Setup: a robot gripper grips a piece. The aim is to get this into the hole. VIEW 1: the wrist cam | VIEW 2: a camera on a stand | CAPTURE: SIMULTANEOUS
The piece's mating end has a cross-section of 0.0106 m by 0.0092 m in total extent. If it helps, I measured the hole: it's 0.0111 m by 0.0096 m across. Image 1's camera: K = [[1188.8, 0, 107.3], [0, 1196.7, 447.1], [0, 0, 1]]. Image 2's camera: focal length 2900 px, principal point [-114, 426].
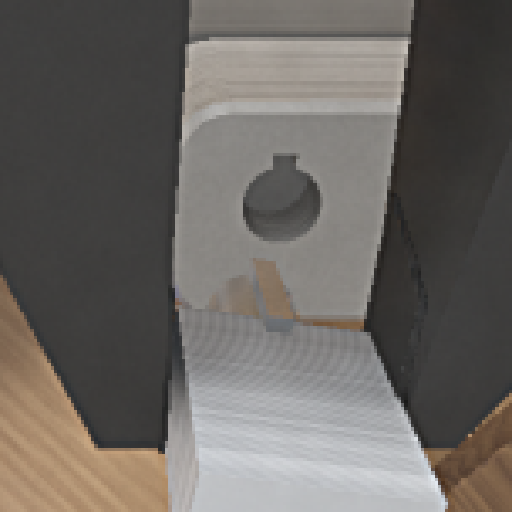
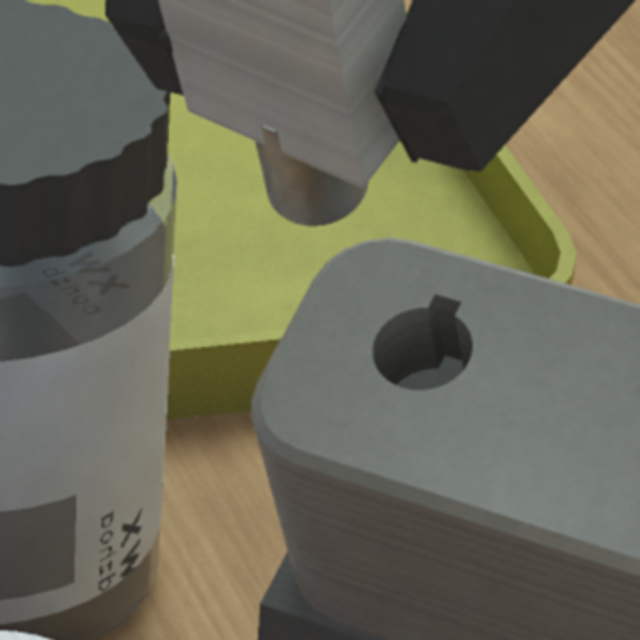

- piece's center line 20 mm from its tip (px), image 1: [275, 409]
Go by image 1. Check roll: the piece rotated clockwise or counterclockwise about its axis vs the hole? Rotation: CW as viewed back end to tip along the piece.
clockwise
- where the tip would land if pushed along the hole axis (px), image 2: [352, 347]
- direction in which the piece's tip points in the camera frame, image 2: [0.24, 0.53, 0.81]
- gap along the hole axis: 26.0 mm
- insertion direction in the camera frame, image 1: [0.00, -0.52, 0.86]
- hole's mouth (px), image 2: [422, 348]
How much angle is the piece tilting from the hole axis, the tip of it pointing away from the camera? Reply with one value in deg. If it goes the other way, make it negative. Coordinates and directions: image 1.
-0.3
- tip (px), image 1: [249, 312]
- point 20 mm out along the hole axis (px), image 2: [400, 226]
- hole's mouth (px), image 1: [281, 205]
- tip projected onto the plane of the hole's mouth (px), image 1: [227, 222]
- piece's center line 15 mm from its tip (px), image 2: [296, 82]
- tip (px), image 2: [318, 187]
